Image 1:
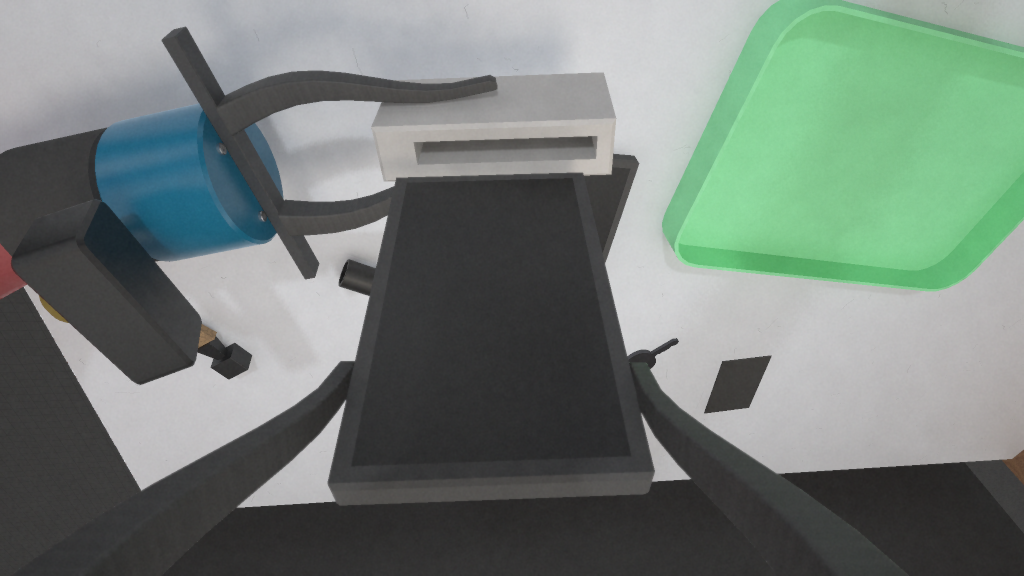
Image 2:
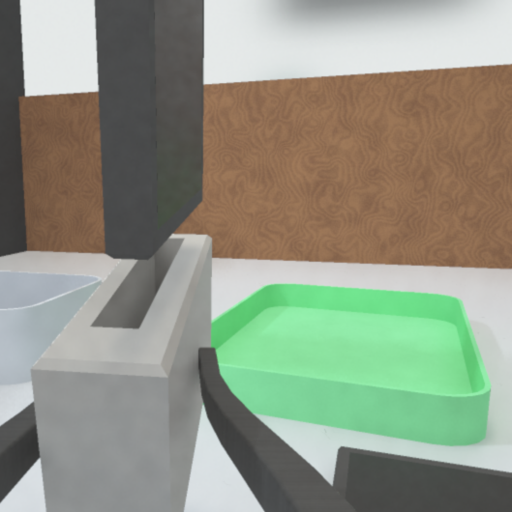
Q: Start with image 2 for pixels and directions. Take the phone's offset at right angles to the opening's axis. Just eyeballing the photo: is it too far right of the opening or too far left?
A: It's too far right.

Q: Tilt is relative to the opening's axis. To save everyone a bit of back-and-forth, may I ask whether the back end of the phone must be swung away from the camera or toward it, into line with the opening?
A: Toward

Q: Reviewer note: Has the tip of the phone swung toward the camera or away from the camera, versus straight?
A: The tip has swung 3° toward the camera.

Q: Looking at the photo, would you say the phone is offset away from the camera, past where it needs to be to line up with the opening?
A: No

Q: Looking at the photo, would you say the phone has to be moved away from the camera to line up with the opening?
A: Yes
